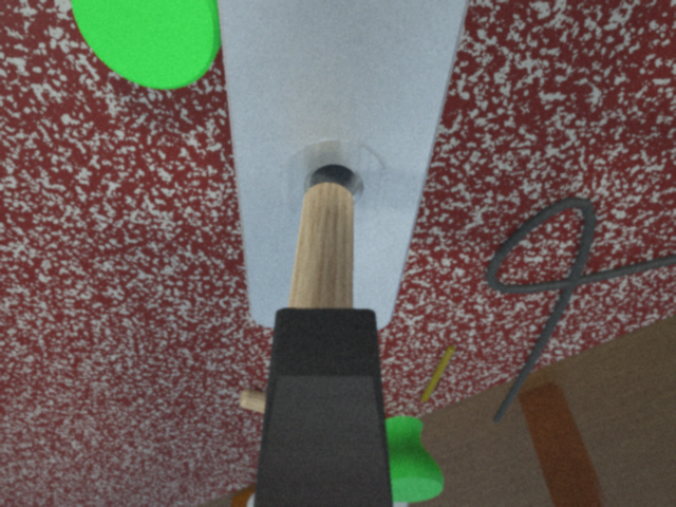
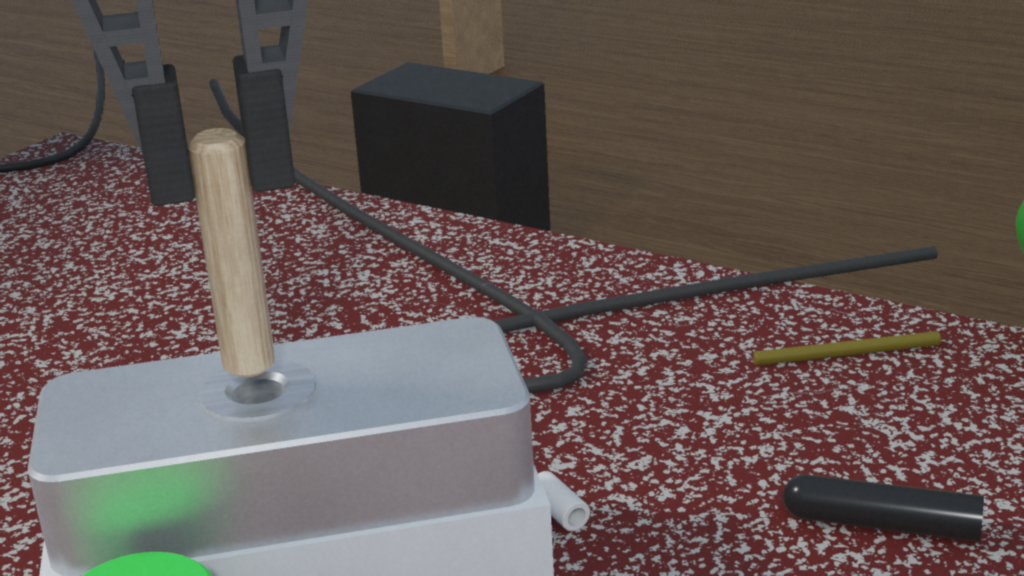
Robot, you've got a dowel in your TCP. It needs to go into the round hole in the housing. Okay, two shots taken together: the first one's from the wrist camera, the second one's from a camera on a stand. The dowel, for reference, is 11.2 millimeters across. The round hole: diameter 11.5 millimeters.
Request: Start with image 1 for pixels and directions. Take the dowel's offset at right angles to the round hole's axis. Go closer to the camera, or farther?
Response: Farther.

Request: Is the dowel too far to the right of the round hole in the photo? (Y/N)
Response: N

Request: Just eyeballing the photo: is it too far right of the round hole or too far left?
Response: It's too far left.

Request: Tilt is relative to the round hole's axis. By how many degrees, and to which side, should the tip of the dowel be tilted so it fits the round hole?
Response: 2° to the left

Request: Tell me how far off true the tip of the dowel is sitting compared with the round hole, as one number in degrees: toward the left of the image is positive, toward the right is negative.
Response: -2°

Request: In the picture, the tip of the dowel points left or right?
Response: right
